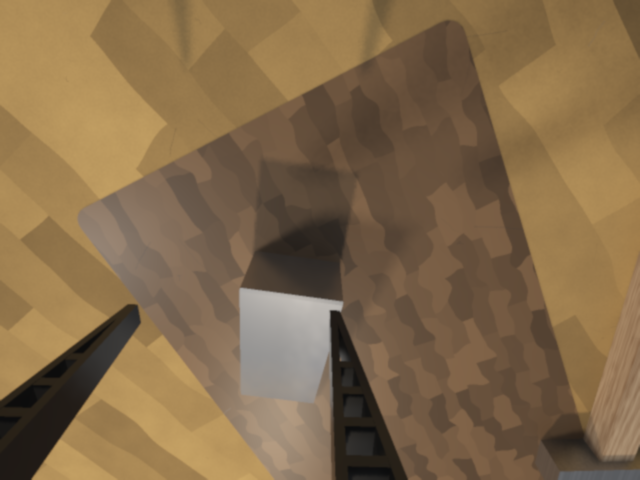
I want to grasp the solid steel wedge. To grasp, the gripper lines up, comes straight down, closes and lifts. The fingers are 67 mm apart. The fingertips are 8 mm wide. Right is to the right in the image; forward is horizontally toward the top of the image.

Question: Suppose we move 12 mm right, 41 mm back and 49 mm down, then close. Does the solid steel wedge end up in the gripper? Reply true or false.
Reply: true

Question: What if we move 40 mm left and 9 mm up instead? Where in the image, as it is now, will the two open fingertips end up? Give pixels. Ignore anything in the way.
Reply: [6, 327] and [208, 333]

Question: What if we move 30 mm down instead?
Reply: [171, 274] and [328, 278]

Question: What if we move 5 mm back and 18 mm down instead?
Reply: [162, 299] and [328, 304]

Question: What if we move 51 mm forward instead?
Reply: [108, 170] and [330, 177]

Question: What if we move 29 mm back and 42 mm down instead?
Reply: [189, 316] and [327, 320]
